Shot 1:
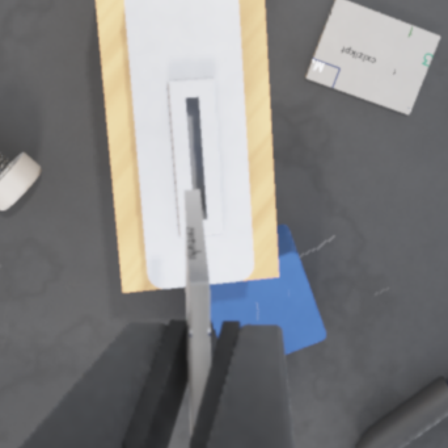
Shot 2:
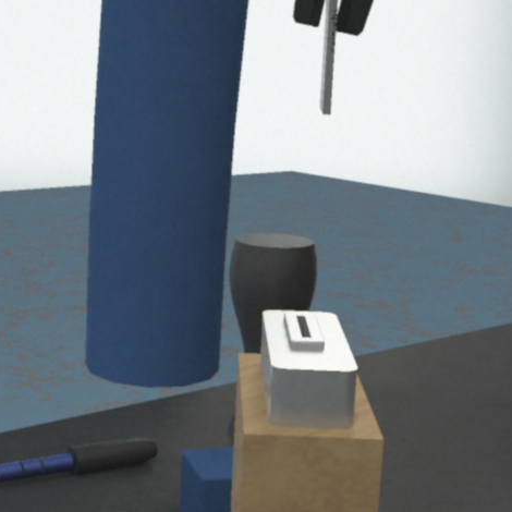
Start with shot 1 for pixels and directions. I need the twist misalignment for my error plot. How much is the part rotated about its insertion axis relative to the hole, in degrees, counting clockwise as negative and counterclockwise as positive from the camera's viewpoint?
-3°
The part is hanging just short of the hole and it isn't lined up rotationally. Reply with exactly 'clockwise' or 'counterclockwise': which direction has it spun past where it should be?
clockwise
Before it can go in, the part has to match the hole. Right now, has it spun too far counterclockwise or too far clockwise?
clockwise
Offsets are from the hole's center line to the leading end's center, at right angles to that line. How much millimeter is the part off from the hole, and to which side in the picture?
2.1 mm to the left
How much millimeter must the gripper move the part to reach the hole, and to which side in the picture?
2.1 mm to the right
